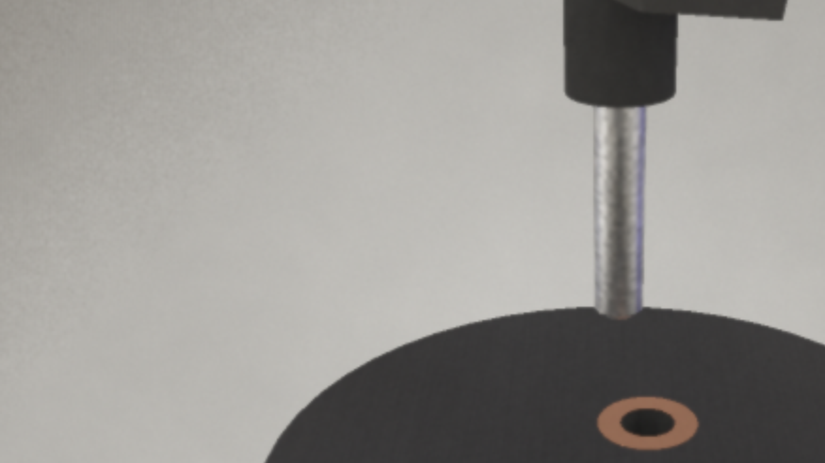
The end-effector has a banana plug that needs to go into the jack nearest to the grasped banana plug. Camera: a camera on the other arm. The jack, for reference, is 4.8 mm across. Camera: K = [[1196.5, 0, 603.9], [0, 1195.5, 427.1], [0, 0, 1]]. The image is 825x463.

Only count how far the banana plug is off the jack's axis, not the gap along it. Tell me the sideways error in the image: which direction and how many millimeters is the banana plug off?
Left, 3 mm

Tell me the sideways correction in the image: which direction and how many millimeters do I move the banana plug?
Right, 3 mm

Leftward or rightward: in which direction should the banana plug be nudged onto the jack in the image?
Rightward
